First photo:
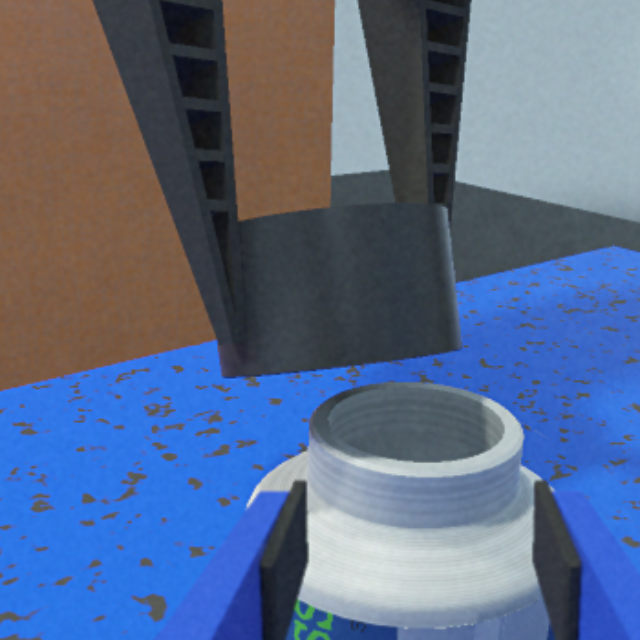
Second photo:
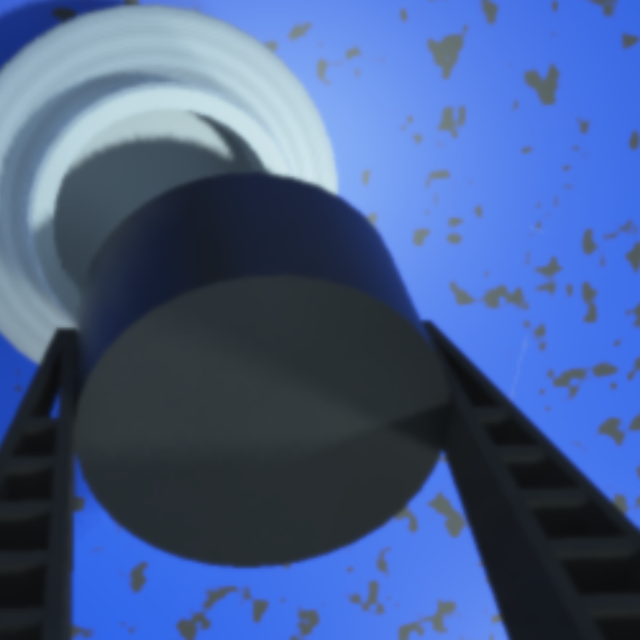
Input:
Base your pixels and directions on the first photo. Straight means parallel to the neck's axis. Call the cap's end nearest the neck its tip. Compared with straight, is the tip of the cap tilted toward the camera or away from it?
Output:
The tip is tilted 19° toward the camera.
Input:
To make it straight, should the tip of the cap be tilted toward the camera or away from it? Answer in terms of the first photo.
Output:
The tip should be tilted 19° away from the camera.
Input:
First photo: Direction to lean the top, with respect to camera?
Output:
Toward the camera.
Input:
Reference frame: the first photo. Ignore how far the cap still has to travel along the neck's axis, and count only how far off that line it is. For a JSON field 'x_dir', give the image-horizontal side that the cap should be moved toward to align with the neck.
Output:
right
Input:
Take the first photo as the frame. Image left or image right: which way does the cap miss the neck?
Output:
Image left
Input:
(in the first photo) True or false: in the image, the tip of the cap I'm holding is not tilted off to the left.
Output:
True
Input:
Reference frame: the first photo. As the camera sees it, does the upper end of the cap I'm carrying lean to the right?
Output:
No
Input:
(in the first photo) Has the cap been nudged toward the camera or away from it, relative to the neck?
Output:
Away from it
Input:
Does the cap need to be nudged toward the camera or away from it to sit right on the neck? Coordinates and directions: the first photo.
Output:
Toward it
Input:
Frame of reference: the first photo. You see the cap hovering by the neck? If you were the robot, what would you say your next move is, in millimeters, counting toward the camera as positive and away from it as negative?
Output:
+3.4 mm
